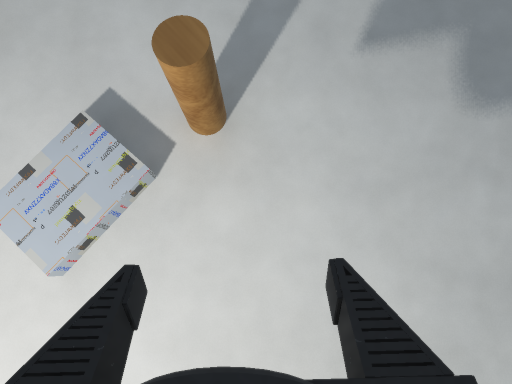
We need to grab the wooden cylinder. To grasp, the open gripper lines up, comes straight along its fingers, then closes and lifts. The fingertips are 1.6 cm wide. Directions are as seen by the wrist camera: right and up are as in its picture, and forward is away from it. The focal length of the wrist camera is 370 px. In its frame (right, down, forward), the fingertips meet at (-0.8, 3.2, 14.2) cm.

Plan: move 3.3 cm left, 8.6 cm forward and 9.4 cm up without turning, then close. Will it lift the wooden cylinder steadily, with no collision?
Yes

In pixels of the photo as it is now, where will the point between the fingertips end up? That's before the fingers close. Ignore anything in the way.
(189, 90)

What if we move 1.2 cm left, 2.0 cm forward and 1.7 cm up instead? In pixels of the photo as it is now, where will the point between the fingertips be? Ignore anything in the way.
(209, 226)

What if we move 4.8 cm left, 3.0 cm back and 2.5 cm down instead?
(70, 380)

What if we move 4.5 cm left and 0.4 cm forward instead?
(120, 273)

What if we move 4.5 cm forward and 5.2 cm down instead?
(240, 358)

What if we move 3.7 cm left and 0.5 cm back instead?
(133, 278)

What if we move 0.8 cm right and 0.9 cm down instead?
(255, 298)

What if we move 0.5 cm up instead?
(235, 261)
